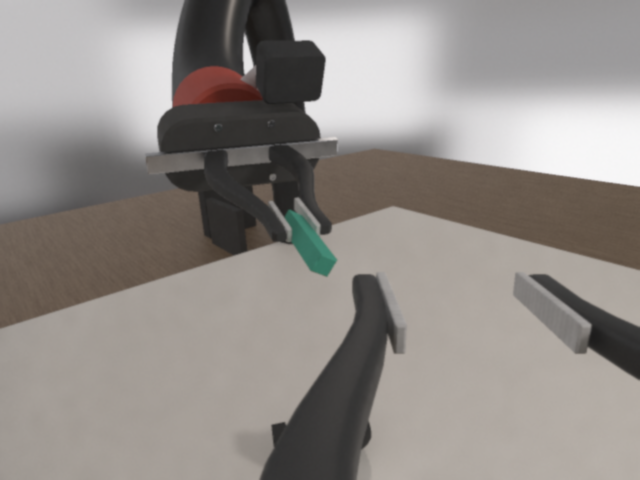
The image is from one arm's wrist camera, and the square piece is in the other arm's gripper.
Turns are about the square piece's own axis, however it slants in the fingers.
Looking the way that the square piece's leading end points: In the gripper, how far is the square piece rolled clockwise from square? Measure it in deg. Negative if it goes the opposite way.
-31
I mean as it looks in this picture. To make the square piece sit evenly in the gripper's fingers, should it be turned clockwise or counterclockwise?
Counterclockwise
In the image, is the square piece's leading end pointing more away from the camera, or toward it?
Toward
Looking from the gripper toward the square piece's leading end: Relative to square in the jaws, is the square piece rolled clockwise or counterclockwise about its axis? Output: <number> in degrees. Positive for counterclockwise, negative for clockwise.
31
